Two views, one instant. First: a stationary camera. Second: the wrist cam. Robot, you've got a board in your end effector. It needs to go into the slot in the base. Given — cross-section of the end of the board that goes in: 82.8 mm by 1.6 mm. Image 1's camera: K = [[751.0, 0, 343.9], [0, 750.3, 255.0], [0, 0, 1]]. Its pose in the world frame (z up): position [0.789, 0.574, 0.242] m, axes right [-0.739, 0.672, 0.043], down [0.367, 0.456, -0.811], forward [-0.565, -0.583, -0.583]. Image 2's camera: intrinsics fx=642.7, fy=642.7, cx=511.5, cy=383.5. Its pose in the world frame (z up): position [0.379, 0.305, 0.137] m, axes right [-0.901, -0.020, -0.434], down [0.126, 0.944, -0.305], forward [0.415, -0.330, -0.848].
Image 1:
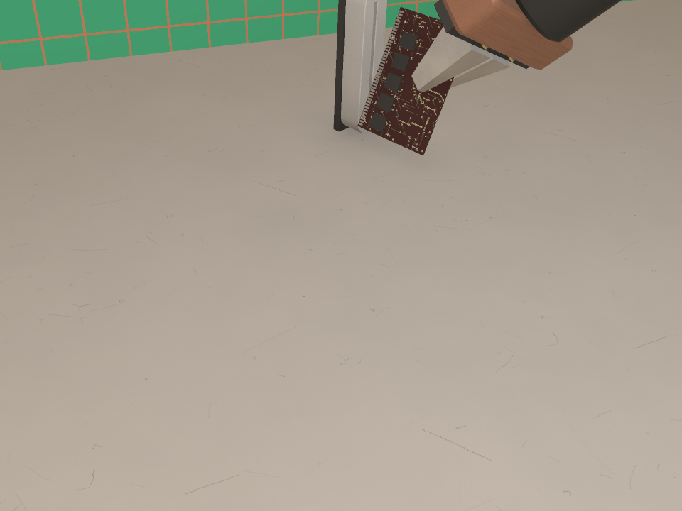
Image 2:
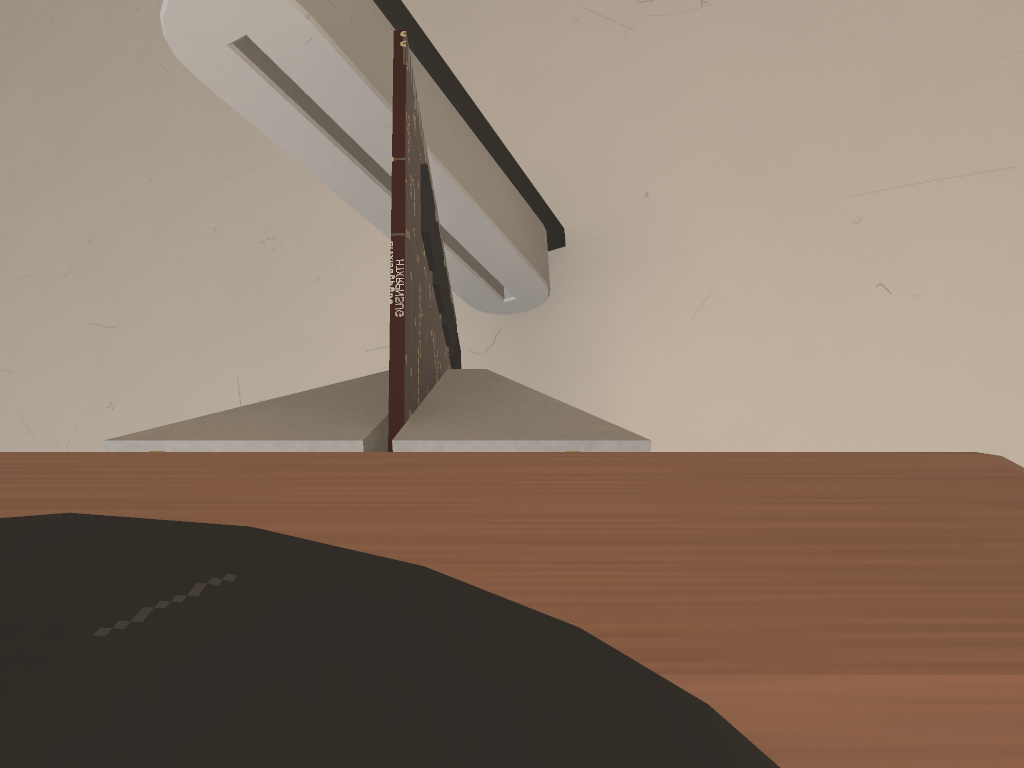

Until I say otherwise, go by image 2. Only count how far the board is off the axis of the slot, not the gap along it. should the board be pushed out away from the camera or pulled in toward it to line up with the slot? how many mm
pushed out away from the camera, 1 mm
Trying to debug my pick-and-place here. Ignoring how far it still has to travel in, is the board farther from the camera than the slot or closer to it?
Closer
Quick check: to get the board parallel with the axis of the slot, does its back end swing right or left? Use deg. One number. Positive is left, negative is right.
1.0
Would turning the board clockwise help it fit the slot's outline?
No.
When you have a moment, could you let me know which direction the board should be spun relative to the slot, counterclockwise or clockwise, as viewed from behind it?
Counterclockwise
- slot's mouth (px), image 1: (372, 65)
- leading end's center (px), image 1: (379, 67)
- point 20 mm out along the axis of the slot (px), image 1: (394, 74)
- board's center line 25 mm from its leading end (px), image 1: (407, 79)
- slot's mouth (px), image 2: (413, 208)
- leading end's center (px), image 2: (435, 220)
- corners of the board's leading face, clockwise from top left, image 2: (396, 42), (408, 41), (455, 315), (449, 315)
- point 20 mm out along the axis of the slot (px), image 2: (411, 301)
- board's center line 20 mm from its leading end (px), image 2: (436, 314)
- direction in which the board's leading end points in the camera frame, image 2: [-0.06, -0.93, 0.36]
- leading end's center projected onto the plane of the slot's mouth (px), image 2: (435, 207)
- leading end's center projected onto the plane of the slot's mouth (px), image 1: (375, 66)
